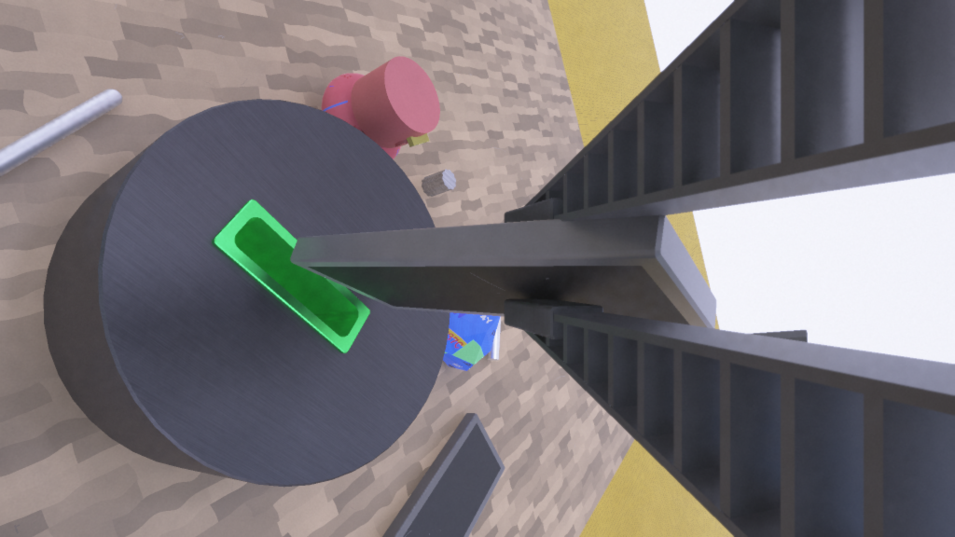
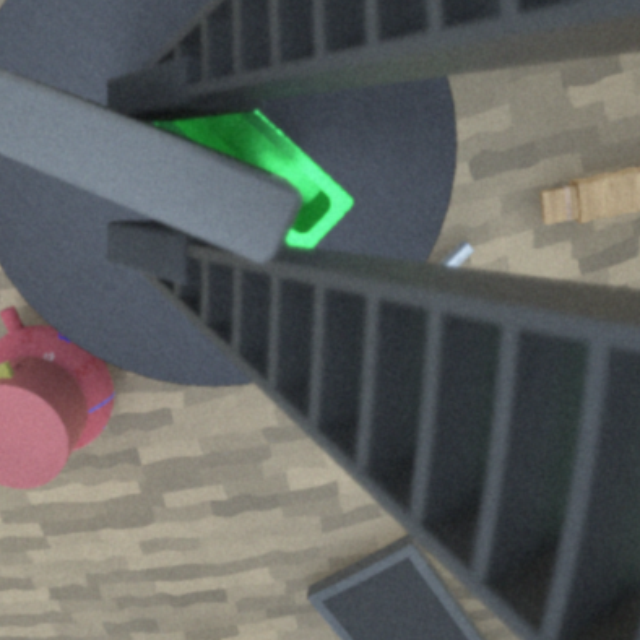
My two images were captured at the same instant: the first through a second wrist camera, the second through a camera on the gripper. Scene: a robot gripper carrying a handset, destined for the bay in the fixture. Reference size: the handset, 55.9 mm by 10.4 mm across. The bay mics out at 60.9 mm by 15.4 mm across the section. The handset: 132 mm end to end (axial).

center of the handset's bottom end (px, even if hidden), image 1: [350, 276]
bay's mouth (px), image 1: [302, 280]
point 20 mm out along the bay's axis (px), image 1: [333, 272]
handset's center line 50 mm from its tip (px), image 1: [441, 277]
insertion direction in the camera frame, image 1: [-0.79, 0.16, 0.60]
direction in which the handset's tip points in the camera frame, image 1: [-0.79, 0.00, 0.61]
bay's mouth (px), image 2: [246, 154]
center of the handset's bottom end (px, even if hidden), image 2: [195, 159]
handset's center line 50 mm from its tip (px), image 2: [172, 156]
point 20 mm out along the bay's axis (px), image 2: [243, 164]
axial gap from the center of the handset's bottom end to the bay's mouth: 11.6 mm
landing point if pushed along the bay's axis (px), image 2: [199, 154]
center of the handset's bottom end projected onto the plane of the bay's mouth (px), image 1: [333, 280]
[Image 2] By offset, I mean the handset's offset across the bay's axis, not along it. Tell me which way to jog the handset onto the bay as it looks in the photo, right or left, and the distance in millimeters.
Right, 14.5 millimeters
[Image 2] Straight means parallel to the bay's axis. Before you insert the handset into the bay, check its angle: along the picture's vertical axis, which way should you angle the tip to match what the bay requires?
Up
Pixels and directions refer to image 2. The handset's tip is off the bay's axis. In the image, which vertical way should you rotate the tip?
Up
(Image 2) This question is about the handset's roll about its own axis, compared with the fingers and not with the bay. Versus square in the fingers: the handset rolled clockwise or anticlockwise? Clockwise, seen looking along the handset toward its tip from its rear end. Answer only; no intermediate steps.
clockwise
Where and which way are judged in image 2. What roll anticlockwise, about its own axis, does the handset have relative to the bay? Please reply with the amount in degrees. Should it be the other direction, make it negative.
20
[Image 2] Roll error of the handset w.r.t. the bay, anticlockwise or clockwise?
anticlockwise
